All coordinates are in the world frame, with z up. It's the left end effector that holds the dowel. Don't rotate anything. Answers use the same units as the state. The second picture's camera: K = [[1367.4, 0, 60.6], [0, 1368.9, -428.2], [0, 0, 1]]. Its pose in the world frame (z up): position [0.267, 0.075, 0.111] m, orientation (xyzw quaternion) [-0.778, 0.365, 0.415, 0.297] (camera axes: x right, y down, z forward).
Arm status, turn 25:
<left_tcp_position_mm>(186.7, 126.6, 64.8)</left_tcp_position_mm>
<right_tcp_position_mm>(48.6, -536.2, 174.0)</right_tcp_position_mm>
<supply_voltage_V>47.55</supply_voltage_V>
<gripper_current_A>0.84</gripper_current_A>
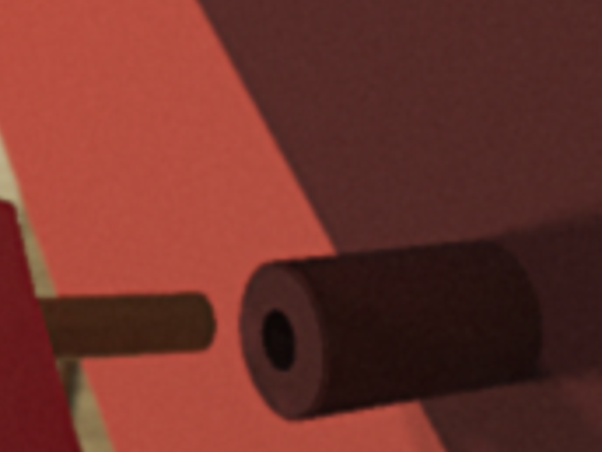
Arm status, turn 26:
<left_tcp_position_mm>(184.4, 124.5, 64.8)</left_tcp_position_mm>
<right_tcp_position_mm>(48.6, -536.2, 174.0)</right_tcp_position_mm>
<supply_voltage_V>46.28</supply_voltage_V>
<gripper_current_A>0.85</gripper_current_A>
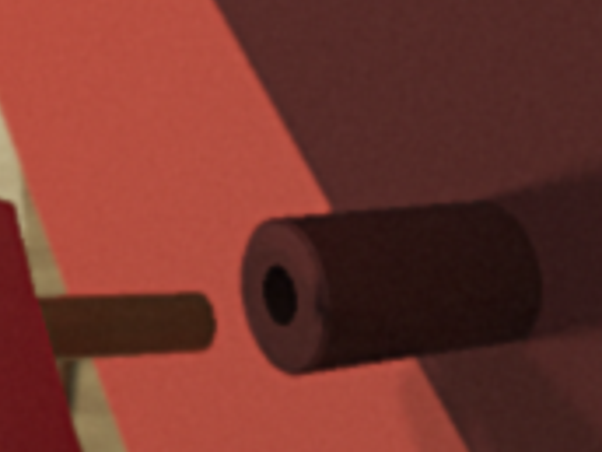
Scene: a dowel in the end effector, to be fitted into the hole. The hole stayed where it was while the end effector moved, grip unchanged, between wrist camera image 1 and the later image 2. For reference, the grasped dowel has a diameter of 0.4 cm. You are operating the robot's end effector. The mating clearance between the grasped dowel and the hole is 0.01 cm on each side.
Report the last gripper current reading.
0.85 A

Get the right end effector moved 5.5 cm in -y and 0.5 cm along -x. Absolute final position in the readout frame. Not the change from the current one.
(43.6, -591.2, 174.0)

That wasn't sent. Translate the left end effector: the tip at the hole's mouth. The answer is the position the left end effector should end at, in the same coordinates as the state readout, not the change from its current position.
(184.2, 125.8, 56.4)
